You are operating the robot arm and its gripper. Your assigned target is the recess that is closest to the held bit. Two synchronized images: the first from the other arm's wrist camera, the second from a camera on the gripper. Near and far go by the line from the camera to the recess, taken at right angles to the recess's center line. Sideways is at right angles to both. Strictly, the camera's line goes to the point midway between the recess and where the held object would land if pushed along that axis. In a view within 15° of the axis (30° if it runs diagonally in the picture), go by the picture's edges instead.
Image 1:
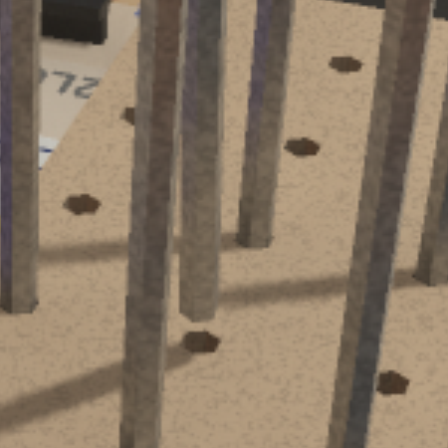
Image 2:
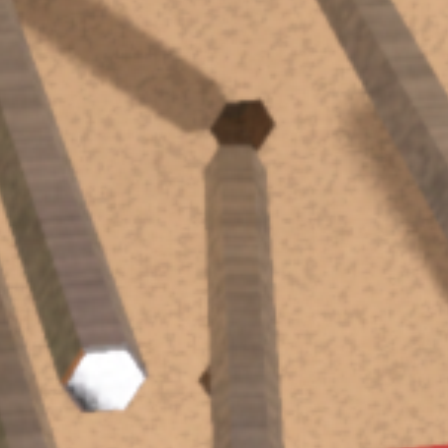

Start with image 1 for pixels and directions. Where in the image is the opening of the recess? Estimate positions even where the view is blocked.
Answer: x=199, y=342
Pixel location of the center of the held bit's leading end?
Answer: x=199, y=310
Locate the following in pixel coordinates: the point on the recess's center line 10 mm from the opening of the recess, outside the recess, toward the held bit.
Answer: x=205, y=271
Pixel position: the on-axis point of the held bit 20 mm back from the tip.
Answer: x=201, y=180
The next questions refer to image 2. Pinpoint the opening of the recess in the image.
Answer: x=242, y=127
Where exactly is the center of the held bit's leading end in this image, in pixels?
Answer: x=234, y=167
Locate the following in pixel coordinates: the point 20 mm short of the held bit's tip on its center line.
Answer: x=241, y=313
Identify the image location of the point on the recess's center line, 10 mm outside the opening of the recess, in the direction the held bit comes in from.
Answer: x=273, y=192
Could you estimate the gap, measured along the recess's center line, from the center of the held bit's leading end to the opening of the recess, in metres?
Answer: 0.0058
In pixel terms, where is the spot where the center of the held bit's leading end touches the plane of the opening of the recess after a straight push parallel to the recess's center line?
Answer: x=217, y=130
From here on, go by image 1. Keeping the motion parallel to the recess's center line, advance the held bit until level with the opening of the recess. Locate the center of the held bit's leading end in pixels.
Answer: x=195, y=351
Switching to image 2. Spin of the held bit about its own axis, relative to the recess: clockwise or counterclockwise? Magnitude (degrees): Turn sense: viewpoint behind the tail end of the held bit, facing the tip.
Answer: 1 degree counterclockwise
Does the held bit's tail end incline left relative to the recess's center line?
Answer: Yes
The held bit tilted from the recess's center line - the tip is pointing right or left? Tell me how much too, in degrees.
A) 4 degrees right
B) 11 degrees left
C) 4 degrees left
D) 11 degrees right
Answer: D
